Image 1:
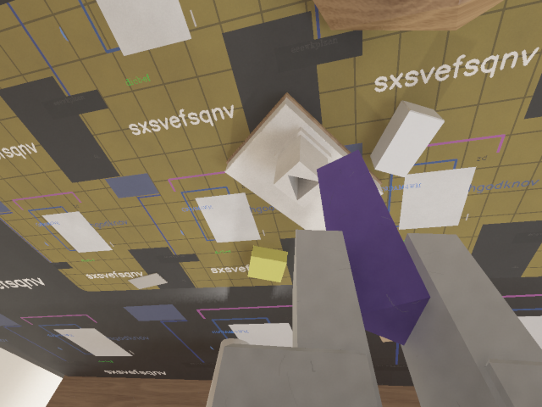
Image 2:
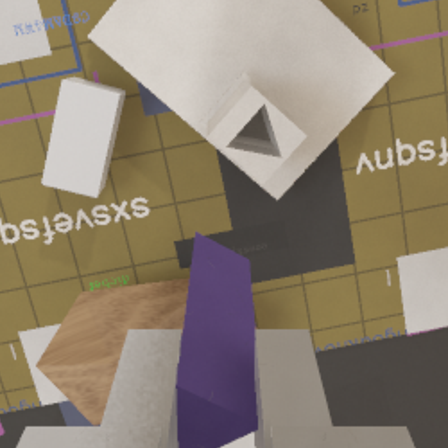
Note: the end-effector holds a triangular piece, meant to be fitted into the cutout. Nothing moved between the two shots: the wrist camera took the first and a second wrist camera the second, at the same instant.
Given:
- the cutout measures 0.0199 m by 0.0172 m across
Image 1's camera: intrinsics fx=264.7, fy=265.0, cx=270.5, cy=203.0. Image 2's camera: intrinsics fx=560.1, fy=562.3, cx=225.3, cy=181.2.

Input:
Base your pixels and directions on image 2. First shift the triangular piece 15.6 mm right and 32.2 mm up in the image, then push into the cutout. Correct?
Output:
No. Swing the triangular piece's tail end 2.2° right and 4.5° up in the image, pivoting on its tip. Roll it 41.5° clockwise, as seen from its tail end. Then make that move, and guide it straight in.
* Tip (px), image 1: x=341, y=169
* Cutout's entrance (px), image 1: x=301, y=186
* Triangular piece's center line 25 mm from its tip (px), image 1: x=352, y=203
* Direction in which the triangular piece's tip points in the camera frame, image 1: [0.07, -0.58, 0.81]
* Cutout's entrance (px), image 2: x=257, y=136
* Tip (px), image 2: x=213, y=259
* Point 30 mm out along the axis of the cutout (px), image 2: x=267, y=153
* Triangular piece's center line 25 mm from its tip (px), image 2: x=211, y=303
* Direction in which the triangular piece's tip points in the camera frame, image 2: [0.00, -0.32, 0.95]
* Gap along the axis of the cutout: 31.0 mm
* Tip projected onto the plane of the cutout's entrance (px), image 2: x=212, y=226
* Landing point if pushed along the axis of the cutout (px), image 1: x=335, y=136
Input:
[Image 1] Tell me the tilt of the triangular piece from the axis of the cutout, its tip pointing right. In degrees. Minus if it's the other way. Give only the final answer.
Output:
-2.8
